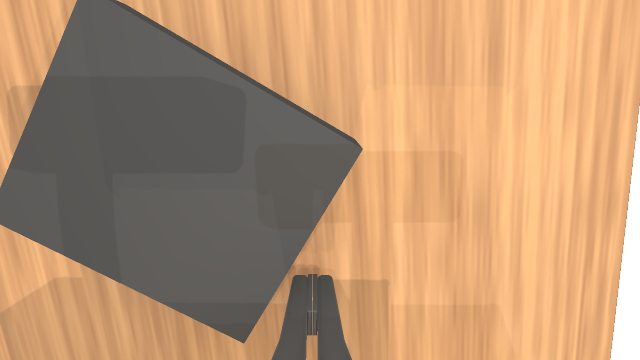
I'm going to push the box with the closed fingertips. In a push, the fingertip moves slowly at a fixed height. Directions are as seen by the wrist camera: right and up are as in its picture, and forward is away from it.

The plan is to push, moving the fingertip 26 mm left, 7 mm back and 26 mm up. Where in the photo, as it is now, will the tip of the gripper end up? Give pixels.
[239, 216]

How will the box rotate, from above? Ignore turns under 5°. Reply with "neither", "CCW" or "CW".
neither
